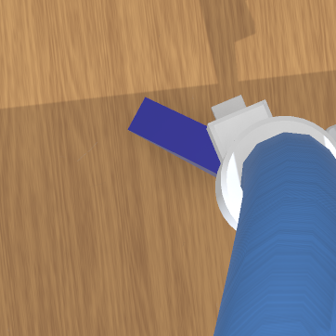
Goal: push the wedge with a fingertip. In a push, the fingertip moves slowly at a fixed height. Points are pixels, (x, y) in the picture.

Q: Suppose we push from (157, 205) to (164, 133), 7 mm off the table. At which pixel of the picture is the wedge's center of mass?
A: (193, 142)

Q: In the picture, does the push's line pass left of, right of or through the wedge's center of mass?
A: Left of it

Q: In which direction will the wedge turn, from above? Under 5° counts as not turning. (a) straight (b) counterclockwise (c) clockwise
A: c
